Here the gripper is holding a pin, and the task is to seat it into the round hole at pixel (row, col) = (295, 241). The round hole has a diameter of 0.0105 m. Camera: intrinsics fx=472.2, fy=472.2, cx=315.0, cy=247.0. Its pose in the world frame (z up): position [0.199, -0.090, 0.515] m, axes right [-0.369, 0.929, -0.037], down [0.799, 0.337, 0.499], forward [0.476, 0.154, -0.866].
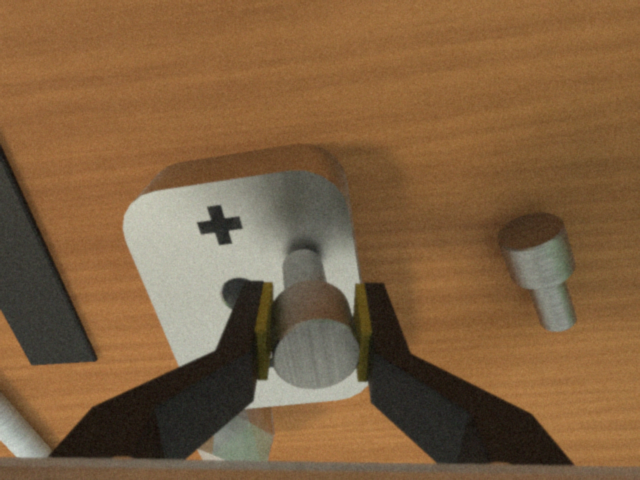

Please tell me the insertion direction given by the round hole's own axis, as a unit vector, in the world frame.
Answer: [0.00, 0.00, -1.00]

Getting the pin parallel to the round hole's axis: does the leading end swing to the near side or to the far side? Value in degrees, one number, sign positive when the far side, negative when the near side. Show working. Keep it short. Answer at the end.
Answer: Leading end at [302, 267]
30 mm back along its center line: [315, 345]
If it were straight, that would be at [293, 349]
The difference has a component of 7.2 px to the near side
At about 3.93 px/mm, that's 7.2 / 3.93 = 1.8 mm
Its back end leans asin(1.8 / 30) = 3° that way, so its leading end points to the far side
Final answer: -3

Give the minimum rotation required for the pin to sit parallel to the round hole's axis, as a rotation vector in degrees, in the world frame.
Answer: [7, 5, 0]

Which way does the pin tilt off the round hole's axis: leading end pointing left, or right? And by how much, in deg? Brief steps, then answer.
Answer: Leading end at [302, 267]
30 mm back along its center line: [315, 345]
If it were straight, that would be at [293, 349]
The difference has a component of 20.4 px right
At about 5.12 px/mm, that's 20.4 / 5.12 = 4.0 mm
Its back end leans asin(4.0 / 30) = 8° that way, so its leading end points left
Final answer: 8° left

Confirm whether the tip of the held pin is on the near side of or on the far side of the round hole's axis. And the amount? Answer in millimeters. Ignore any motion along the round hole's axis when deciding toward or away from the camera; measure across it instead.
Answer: 14.6 mm to the near side

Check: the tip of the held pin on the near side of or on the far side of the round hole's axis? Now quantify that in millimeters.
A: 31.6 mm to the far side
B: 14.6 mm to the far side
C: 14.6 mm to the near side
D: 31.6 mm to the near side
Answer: C
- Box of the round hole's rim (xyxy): [221, 279, 260, 310]
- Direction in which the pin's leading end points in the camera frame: [-0.11, -0.47, 0.88]
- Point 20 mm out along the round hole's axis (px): [226, 345]
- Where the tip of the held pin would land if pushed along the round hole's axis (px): [303, 260]
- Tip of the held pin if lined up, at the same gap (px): [239, 302]
